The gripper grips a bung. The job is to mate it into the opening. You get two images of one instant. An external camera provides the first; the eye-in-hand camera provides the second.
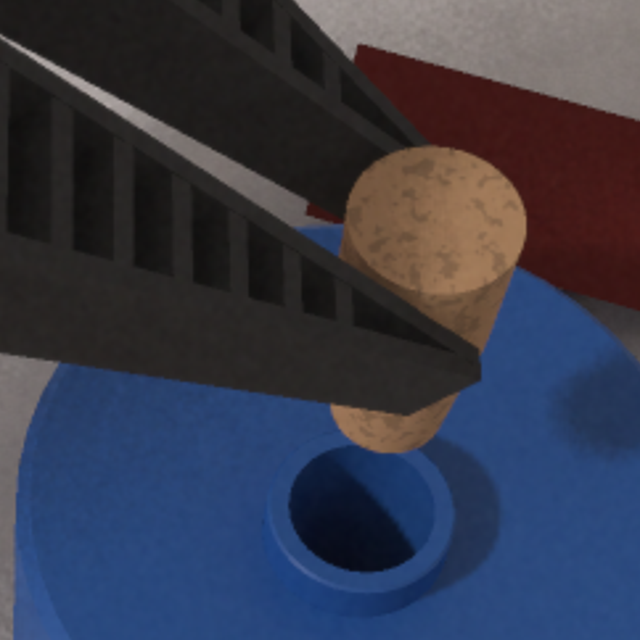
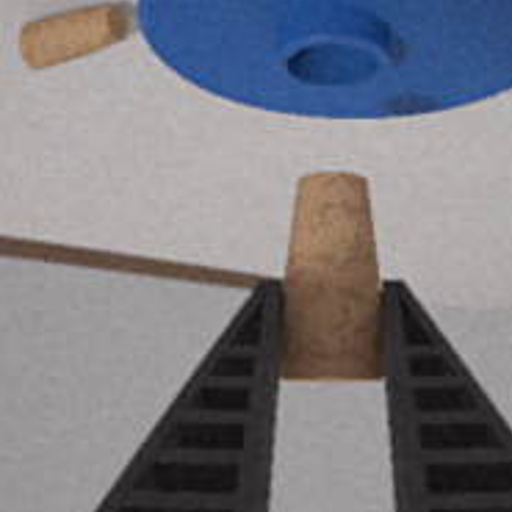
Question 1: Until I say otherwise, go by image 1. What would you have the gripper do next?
It's lined up and straight, so guide it straight in.
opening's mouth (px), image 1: (361,508)
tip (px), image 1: (387,404)
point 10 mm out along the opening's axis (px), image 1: (372,466)
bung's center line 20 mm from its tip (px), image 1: (413,305)
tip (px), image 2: (332,182)
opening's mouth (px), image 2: (332,66)
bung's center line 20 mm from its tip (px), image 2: (332,291)
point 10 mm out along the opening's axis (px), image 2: (332,113)
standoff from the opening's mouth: 2.39 cm
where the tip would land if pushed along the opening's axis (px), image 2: (332,65)
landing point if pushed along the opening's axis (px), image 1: (360,507)
